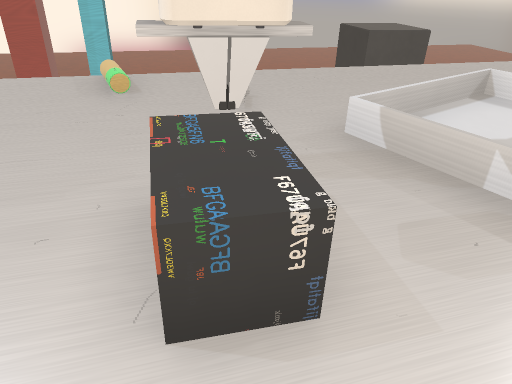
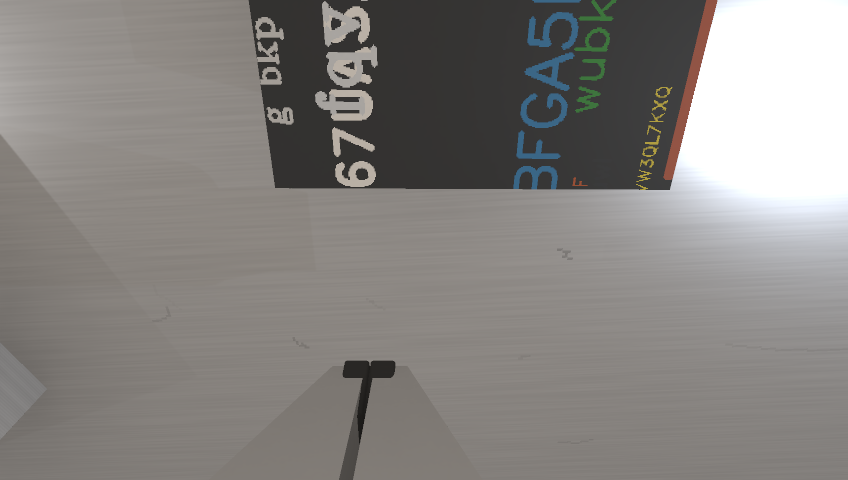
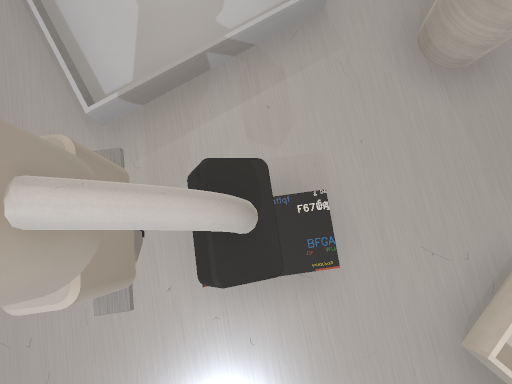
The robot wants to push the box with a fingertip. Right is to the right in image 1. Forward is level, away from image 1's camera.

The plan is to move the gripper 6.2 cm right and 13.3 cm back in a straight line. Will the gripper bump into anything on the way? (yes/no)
yes
